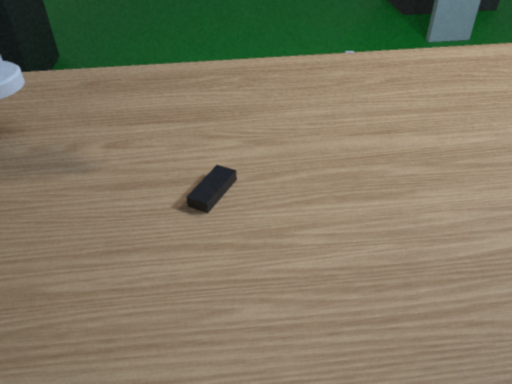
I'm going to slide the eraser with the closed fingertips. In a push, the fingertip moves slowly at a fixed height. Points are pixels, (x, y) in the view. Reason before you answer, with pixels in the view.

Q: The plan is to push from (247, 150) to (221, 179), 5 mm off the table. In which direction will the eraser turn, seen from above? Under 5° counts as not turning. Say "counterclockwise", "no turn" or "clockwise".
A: Center of mass: (212, 187)
The line of the push goes through the center of mass.
That leaves almost no lever to turn it.
Answer: no turn
